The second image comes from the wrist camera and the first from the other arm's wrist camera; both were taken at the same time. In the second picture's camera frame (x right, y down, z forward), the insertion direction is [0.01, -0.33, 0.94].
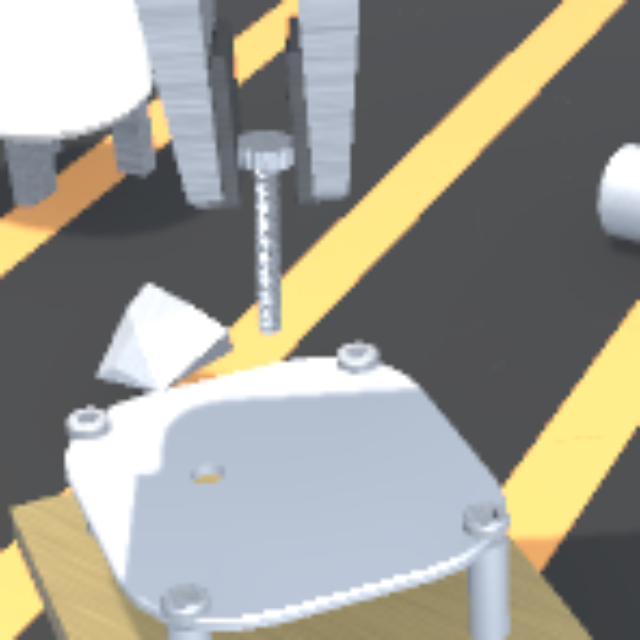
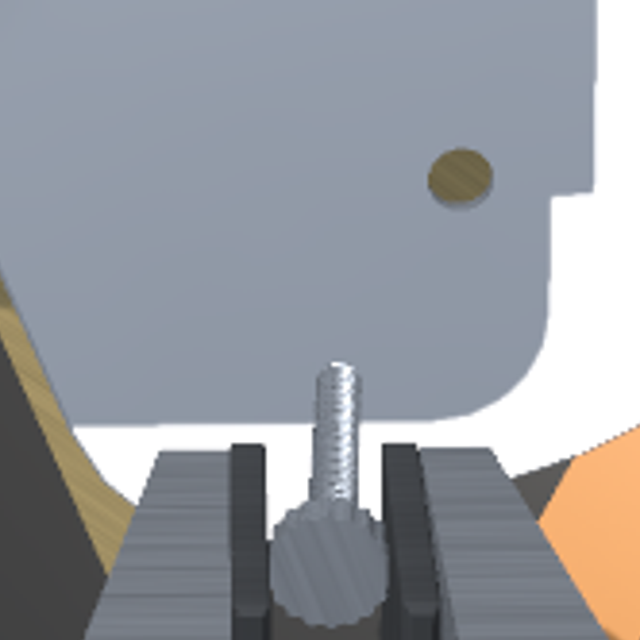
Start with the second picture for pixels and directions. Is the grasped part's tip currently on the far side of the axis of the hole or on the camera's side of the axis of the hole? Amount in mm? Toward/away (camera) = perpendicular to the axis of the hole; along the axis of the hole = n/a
6.5 mm to the far side

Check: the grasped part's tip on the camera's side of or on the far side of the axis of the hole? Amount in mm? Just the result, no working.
6.5 mm to the far side

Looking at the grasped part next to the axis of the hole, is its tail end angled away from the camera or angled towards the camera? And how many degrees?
1° away
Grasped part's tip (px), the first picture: (269, 330)
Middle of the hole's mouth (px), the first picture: (207, 474)
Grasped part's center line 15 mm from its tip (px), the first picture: (267, 218)
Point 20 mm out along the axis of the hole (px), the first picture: (190, 334)
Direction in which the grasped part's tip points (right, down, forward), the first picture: [-0.01, 0.83, 0.56]
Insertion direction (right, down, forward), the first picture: [0.05, 0.81, 0.58]
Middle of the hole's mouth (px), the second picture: (460, 179)
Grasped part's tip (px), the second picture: (339, 380)
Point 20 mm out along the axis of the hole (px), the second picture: (488, 288)
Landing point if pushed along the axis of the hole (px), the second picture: (329, 290)
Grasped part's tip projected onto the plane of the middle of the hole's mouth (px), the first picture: (280, 436)

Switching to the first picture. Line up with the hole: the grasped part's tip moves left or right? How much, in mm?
9.8 mm left

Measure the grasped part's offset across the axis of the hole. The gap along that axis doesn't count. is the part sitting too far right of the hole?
yes
